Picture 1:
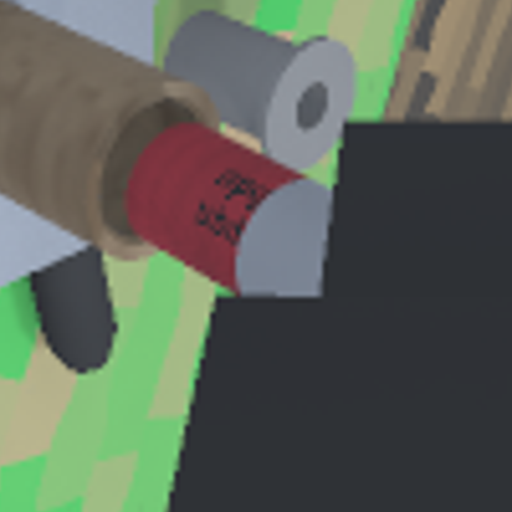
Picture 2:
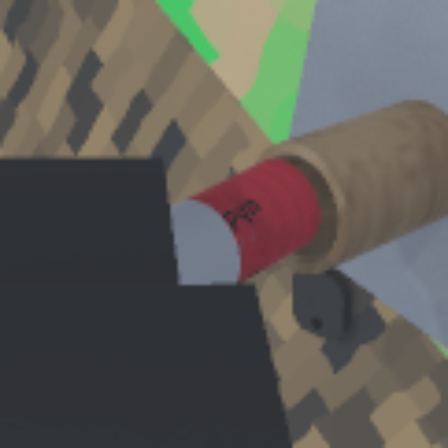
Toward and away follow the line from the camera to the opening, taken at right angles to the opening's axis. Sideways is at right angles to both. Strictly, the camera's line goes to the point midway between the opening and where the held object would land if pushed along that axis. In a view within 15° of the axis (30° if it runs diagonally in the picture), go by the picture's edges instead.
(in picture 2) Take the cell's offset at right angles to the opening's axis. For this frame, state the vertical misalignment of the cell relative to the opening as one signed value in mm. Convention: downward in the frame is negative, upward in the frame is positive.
+1.6 mm
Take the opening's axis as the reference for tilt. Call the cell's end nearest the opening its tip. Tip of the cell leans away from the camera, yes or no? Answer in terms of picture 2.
Yes
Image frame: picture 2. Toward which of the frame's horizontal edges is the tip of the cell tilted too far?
Toward the top edge
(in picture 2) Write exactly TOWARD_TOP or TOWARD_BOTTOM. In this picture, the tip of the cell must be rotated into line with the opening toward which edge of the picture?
TOWARD_BOTTOM
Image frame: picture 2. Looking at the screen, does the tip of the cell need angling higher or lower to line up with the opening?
Lower
